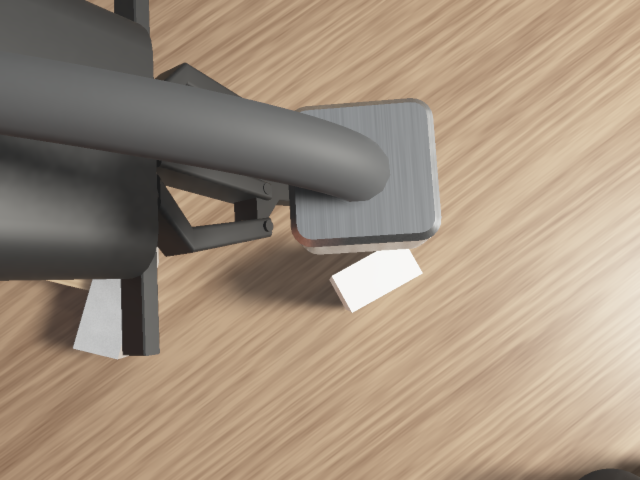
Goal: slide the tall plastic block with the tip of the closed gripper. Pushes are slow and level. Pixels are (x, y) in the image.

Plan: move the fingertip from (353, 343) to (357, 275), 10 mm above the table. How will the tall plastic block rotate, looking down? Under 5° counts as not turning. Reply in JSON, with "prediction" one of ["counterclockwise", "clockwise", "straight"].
{"prediction": "clockwise"}

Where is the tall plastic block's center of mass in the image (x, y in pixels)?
(371, 276)
